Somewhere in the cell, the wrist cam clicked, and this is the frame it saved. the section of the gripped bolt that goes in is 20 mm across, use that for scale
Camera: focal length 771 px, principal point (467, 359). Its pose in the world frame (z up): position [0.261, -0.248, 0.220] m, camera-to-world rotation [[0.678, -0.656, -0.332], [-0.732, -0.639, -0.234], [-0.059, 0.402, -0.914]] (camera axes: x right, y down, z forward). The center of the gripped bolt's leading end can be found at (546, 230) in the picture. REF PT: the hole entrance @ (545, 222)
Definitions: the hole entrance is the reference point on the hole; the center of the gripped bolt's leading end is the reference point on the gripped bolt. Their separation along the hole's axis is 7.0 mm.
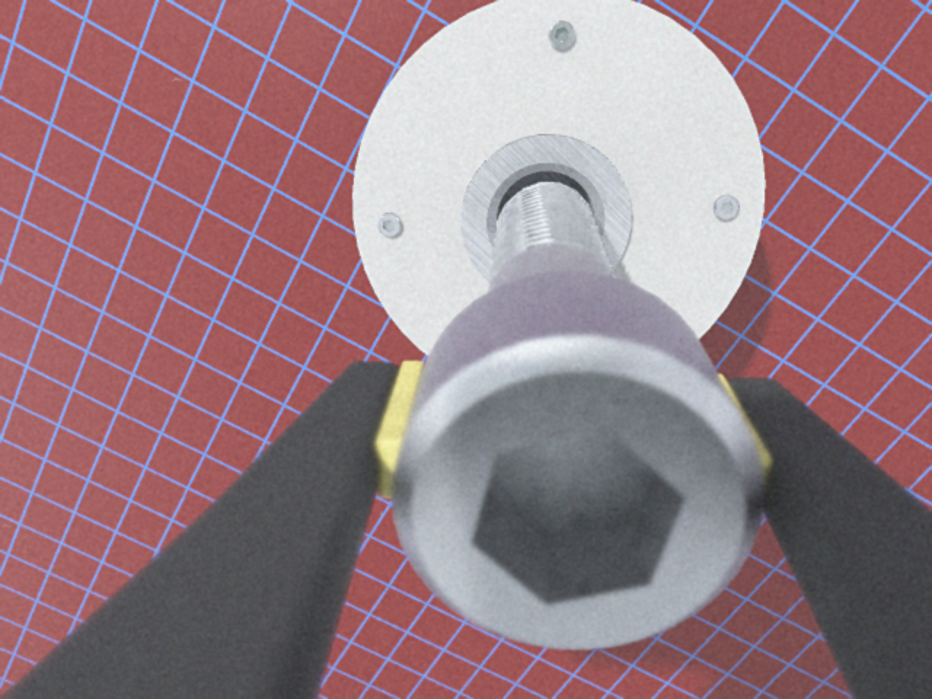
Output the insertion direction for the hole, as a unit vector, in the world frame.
[0.00, 0.00, -1.00]
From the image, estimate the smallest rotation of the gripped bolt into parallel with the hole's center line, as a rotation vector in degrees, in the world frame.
[1, 0, 0]
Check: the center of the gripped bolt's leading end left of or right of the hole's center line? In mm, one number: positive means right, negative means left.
-0.1
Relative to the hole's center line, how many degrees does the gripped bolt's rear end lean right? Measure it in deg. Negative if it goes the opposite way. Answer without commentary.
-1
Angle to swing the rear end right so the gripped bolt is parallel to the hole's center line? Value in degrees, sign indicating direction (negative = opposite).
1
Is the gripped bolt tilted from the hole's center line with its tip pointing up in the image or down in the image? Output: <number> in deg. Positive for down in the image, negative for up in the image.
1
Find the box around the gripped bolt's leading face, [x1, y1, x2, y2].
[500, 185, 591, 274]
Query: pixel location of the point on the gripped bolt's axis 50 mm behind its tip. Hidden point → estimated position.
(554, 317)
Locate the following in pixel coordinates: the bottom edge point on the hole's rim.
(543, 270)
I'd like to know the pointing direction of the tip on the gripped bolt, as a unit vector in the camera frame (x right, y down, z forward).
[0.07, -0.39, 0.92]
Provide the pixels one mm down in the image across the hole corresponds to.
4.8
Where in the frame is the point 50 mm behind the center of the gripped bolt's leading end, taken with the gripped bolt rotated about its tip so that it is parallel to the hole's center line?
(558, 320)
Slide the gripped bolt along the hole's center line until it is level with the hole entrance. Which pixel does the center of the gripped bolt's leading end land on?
(544, 222)
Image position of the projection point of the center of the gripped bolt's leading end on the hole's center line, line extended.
(546, 231)
